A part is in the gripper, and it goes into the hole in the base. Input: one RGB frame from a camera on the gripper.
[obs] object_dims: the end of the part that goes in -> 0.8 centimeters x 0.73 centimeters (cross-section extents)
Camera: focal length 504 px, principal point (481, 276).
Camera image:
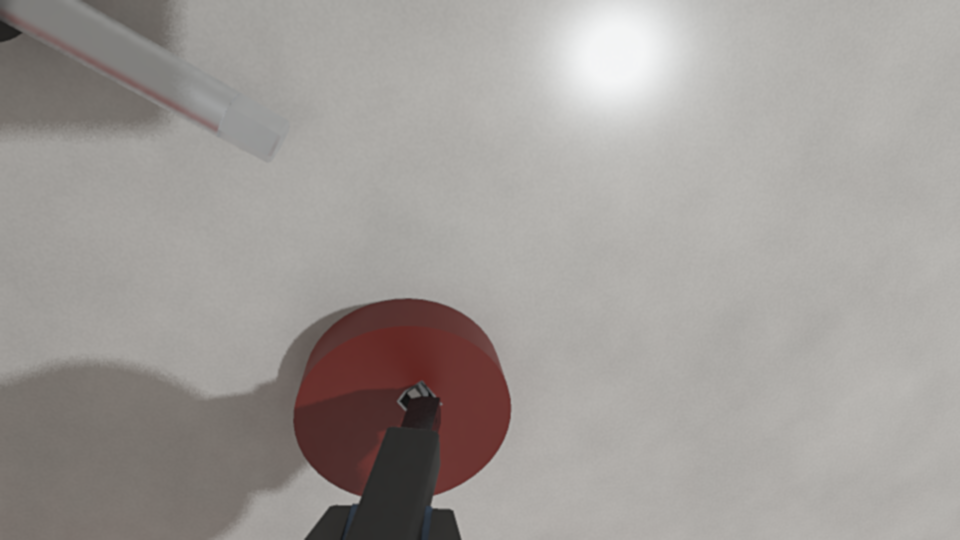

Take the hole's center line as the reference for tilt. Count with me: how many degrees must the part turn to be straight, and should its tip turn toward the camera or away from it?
5 degrees, away from the camera.
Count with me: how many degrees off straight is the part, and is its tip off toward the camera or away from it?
5 degrees, toward the camera.
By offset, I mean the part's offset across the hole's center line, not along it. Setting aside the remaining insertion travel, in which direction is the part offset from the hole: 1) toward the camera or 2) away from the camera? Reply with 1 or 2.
1
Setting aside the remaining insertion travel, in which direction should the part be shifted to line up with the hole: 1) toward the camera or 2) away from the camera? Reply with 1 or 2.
2
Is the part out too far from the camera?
No
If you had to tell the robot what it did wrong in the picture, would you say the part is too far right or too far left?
I'd say it's too far right.
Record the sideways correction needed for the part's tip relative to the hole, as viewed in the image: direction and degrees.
Left, 15°
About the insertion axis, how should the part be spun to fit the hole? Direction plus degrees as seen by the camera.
CCW 33°
